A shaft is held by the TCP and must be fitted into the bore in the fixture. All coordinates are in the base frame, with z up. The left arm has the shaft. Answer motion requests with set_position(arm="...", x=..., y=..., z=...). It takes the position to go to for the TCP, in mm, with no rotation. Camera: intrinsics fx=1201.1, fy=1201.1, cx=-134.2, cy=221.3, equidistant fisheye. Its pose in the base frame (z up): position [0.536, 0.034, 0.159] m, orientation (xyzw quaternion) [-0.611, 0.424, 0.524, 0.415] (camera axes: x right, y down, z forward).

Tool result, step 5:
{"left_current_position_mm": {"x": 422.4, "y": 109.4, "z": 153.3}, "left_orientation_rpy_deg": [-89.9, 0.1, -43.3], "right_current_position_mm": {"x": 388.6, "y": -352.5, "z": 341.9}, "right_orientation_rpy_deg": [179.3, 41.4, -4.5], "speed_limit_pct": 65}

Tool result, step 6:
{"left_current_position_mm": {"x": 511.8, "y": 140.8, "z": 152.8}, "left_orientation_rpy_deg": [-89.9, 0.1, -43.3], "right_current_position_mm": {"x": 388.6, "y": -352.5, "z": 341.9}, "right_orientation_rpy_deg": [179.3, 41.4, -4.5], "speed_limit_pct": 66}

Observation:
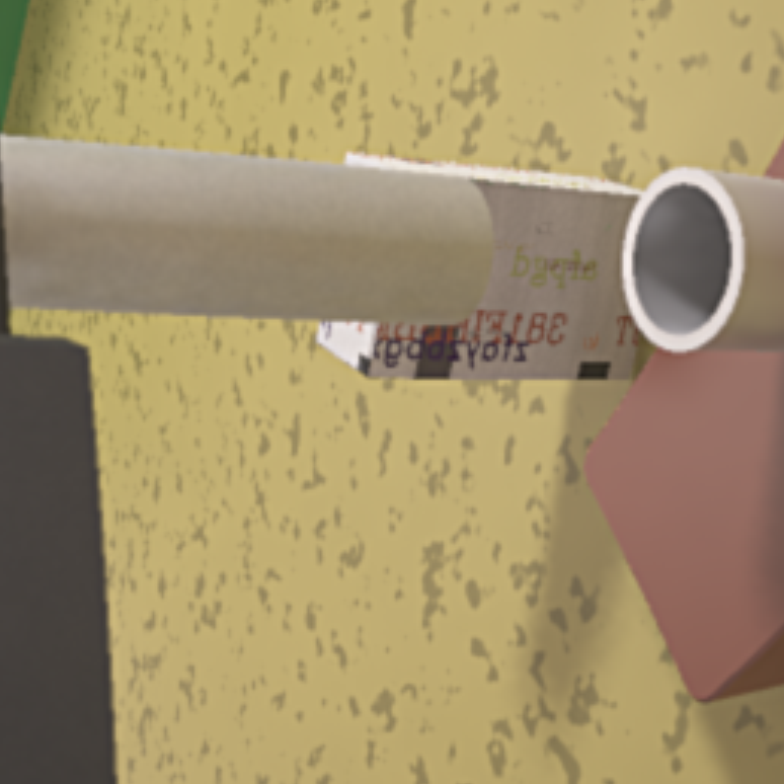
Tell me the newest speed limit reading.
66%
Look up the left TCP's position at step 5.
{"x": 422.4, "y": 109.4, "z": 153.3}
